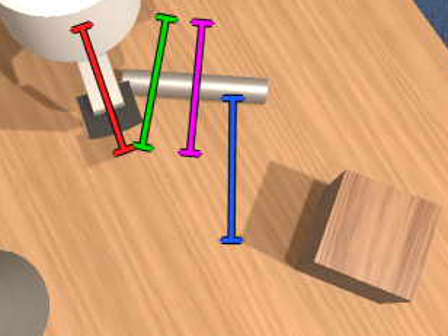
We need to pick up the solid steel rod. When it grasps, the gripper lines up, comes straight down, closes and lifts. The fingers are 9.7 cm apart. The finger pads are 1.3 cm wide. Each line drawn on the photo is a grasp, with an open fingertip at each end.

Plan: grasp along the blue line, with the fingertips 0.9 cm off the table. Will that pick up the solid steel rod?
No
